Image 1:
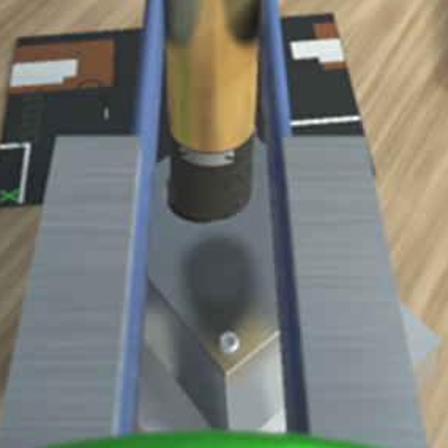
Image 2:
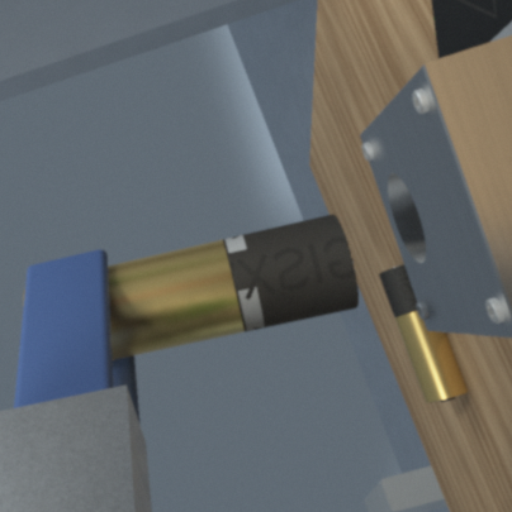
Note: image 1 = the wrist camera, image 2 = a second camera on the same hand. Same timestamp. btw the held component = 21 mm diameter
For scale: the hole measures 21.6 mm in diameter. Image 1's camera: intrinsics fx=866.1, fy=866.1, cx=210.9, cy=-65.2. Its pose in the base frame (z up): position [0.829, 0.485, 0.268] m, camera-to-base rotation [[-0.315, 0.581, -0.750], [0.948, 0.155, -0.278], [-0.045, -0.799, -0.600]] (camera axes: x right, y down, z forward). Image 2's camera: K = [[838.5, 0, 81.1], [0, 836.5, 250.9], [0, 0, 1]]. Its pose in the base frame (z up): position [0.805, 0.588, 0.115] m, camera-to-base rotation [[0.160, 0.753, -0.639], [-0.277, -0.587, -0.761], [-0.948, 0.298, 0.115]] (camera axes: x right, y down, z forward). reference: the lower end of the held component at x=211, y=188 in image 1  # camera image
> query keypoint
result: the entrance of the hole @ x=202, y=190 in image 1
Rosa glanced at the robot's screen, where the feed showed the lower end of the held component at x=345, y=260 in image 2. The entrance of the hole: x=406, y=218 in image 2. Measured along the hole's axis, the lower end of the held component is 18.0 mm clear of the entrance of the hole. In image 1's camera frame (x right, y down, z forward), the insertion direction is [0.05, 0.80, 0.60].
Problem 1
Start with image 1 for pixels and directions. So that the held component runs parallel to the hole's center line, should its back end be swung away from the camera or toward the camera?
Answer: toward
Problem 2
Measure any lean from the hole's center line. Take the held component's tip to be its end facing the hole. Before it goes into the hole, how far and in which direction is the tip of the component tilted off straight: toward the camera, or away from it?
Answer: 4° toward the camera
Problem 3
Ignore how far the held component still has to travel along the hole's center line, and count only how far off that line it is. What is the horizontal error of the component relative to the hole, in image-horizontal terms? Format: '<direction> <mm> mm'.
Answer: right 2 mm
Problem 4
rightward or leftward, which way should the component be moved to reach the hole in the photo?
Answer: leftward
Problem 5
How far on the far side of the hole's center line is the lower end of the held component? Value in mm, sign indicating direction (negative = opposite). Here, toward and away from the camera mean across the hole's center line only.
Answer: -13
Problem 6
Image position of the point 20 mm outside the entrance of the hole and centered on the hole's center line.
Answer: x=198, y=143
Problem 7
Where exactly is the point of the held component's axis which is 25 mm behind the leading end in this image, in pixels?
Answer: x=211, y=118
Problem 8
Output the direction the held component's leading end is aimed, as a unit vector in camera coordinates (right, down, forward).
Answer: [0.00, 0.84, 0.55]
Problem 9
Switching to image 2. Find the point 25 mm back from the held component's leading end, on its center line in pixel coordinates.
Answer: x=231, y=286
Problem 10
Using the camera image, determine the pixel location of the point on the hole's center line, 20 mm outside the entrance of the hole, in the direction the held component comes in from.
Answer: x=320, y=244
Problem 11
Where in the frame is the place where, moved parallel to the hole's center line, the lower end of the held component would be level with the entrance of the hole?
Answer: x=428, y=235
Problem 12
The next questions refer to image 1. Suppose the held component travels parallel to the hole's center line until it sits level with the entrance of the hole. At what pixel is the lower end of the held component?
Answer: x=214, y=230
